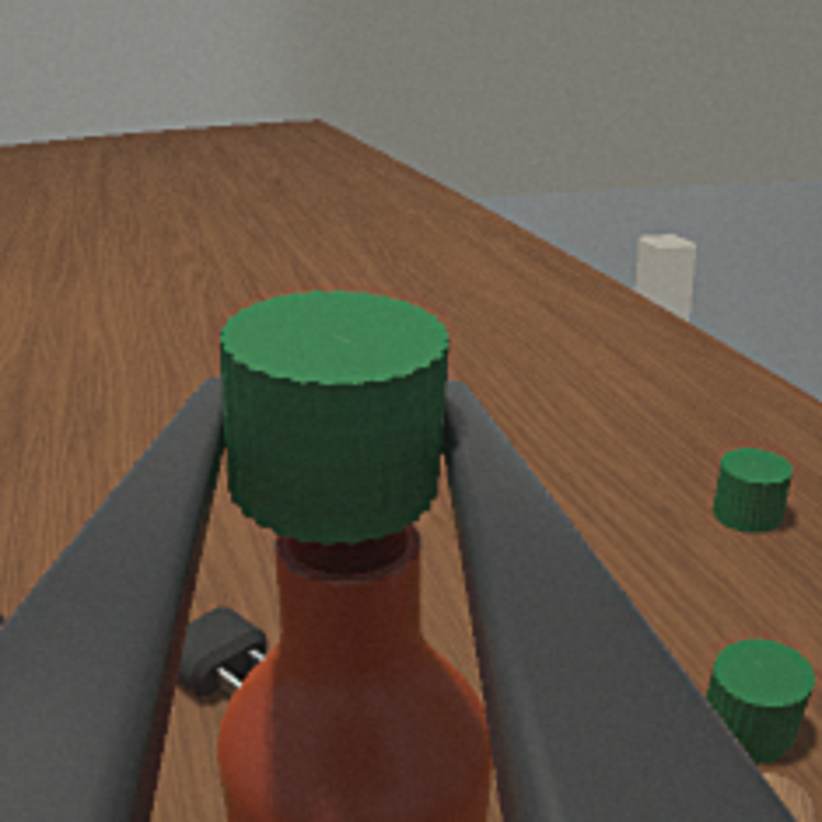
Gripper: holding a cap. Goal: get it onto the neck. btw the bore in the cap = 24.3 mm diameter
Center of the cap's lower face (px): (333, 480)
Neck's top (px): (347, 539)
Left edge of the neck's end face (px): (277, 541)
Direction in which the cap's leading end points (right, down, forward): [-0.03, 0.92, 0.39]
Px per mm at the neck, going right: 6.5
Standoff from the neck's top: 12.7 mm
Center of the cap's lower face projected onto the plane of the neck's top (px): (336, 554)
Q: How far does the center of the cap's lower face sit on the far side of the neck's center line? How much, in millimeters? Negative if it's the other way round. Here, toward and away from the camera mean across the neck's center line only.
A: -3.8
